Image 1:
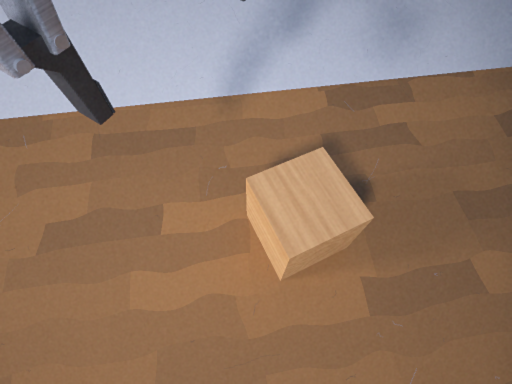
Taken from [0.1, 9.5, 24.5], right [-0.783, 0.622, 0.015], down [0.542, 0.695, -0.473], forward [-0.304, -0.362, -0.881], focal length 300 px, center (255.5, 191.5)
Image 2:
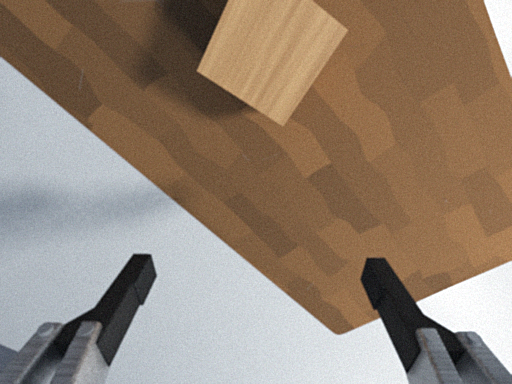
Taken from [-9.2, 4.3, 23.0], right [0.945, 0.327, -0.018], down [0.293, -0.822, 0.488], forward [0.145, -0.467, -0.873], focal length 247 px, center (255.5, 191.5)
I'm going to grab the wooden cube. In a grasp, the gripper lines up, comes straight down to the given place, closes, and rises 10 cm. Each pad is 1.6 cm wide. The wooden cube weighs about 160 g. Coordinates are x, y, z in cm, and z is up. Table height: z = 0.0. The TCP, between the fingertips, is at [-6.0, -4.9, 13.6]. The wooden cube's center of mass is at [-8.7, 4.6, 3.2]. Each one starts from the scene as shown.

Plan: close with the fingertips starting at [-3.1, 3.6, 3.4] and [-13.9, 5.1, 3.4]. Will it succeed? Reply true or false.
true

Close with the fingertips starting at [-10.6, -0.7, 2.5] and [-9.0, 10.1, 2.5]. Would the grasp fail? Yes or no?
No

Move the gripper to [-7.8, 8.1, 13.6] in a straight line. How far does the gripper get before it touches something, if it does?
All the way

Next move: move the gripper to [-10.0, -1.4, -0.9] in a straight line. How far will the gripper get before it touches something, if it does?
About 14.6 cm

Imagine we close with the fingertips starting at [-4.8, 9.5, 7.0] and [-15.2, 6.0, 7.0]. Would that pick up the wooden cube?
No.

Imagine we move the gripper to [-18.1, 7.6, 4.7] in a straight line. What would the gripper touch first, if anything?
The wooden cube

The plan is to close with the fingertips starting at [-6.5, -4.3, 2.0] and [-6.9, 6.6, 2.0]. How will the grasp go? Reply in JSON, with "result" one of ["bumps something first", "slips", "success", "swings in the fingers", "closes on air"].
{"result": "bumps something first"}

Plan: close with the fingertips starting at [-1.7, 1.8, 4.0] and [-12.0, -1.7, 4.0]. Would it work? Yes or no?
No

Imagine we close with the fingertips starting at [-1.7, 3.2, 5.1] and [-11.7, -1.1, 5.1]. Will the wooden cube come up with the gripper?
No.

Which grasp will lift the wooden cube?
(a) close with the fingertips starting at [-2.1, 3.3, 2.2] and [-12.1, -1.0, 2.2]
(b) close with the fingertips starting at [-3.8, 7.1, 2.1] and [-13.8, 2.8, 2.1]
(b)

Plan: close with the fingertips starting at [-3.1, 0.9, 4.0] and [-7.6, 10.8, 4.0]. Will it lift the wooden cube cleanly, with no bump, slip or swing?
No

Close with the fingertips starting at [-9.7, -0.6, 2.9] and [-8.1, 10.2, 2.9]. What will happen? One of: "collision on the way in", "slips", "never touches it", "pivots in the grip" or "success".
success
